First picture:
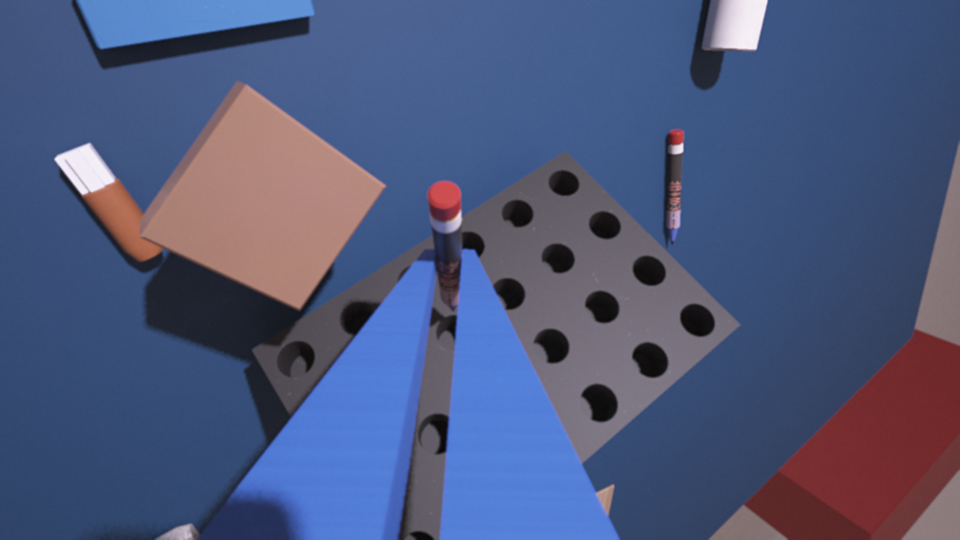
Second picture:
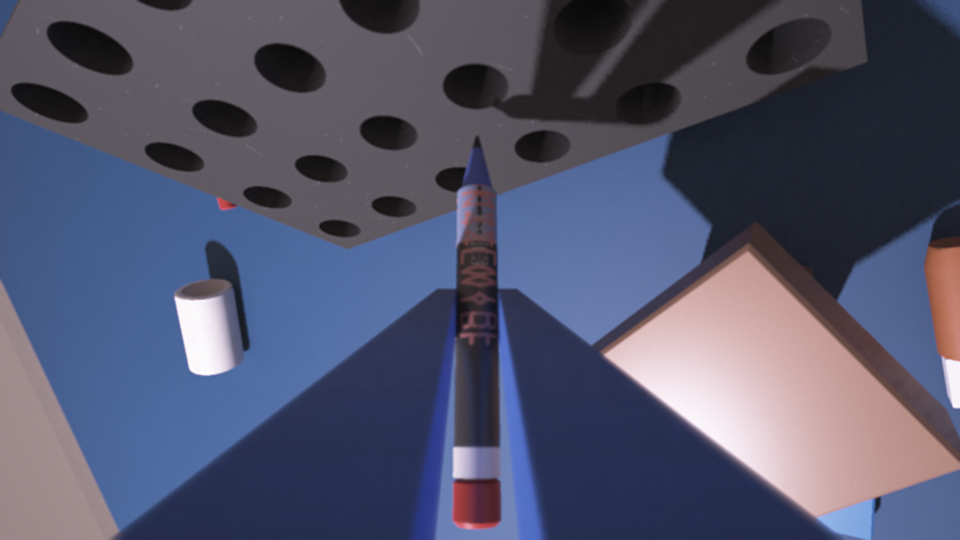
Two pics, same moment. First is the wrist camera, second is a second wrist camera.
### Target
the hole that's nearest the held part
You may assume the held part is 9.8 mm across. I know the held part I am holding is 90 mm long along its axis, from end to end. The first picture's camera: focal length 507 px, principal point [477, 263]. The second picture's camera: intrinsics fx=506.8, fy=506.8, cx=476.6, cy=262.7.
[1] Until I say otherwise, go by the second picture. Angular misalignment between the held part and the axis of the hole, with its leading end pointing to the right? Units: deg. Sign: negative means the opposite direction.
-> -1

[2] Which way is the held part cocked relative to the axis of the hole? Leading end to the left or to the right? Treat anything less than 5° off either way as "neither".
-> neither
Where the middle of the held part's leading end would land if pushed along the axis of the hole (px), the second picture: [477, 106]

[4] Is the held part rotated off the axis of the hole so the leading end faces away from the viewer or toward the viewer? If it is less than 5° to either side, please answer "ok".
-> ok

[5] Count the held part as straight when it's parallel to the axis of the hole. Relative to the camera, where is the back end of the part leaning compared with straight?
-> Away from the camera
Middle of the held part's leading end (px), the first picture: [453, 310]
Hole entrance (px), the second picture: [475, 87]
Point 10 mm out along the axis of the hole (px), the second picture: [474, 120]
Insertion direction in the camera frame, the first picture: [-0.03, 0.43, 0.90]
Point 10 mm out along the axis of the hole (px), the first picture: [453, 325]
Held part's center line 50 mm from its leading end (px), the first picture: [449, 257]
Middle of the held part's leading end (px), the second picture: [477, 136]
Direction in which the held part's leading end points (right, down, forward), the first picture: [-0.01, 0.47, 0.88]

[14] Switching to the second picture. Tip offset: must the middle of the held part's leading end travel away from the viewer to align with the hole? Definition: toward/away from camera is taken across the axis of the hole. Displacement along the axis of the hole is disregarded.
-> No

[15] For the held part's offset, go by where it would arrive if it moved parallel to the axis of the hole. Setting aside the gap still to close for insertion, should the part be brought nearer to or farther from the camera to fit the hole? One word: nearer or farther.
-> nearer

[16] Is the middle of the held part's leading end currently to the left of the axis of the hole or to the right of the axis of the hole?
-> Right
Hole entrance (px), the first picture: [454, 331]
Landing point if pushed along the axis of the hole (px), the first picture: [453, 317]

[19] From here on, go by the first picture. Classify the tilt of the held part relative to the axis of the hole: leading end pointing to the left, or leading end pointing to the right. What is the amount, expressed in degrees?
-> Right, 1°

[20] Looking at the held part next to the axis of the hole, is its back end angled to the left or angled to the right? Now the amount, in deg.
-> Left, 1°
